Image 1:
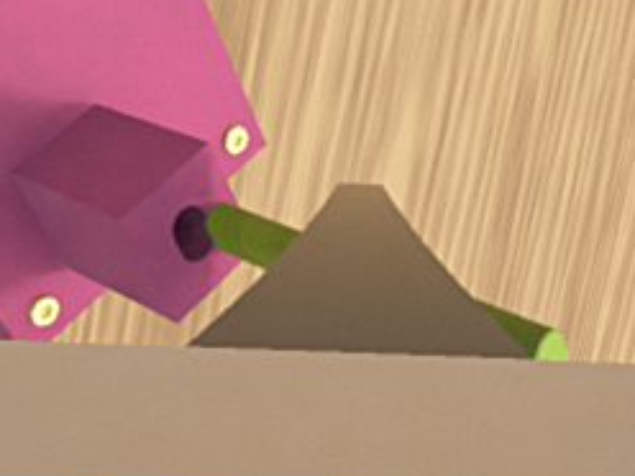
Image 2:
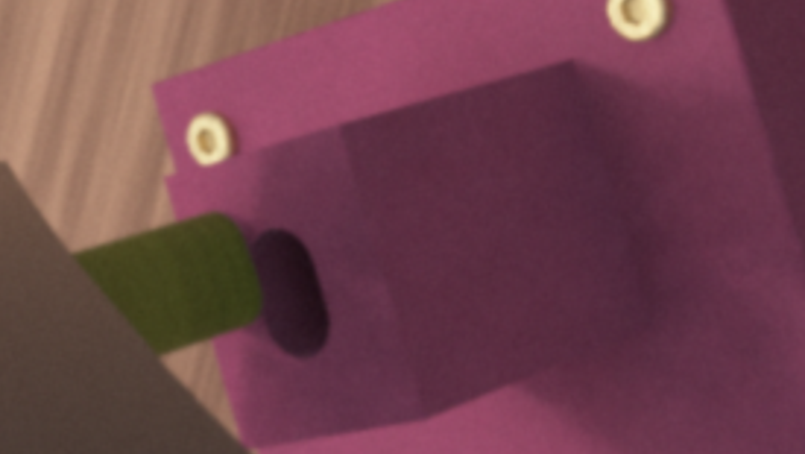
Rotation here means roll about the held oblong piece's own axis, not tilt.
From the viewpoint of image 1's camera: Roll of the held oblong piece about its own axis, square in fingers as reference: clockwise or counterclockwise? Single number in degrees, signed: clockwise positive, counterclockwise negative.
-30
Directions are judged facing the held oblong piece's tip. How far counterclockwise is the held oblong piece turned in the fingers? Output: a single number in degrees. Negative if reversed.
-30
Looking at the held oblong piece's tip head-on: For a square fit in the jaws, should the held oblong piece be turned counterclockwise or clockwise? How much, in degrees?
counterclockwise, 30 deg
